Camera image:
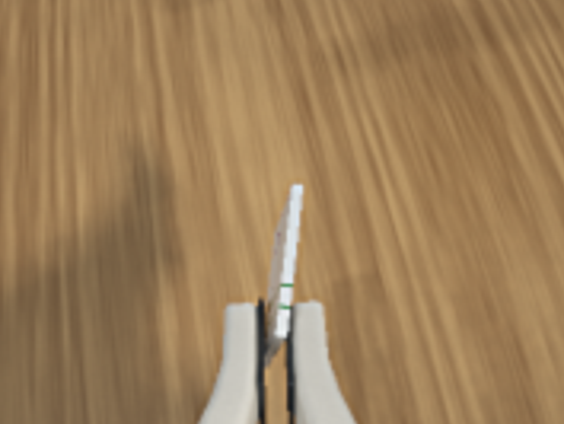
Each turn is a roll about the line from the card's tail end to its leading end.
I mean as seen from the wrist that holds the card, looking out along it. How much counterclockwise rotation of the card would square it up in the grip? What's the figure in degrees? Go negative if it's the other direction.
9
